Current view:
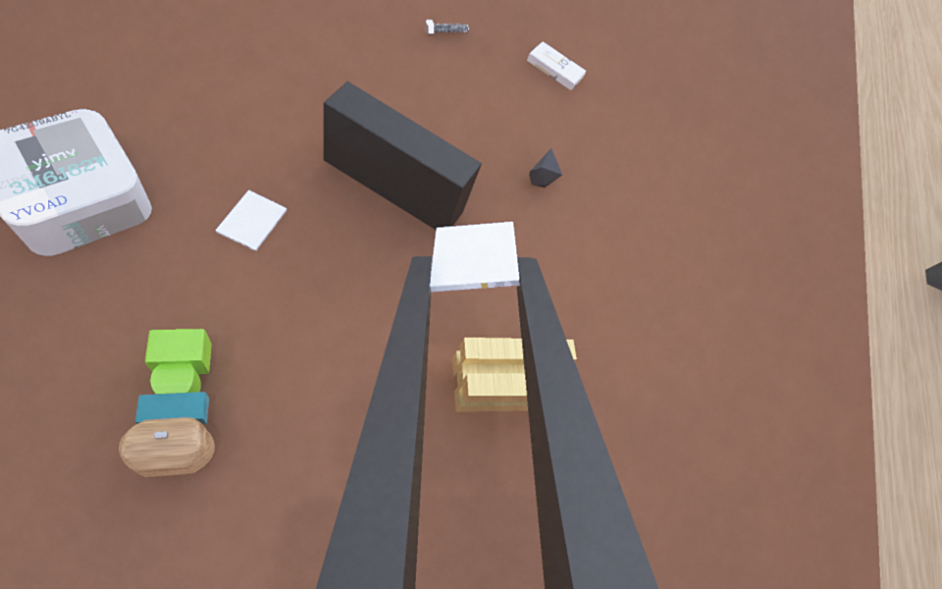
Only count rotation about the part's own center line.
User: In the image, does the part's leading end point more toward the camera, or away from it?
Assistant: Away
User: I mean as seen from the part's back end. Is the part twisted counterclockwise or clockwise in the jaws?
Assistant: Counterclockwise
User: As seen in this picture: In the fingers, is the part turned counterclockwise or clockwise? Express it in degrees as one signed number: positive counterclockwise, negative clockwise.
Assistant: 7
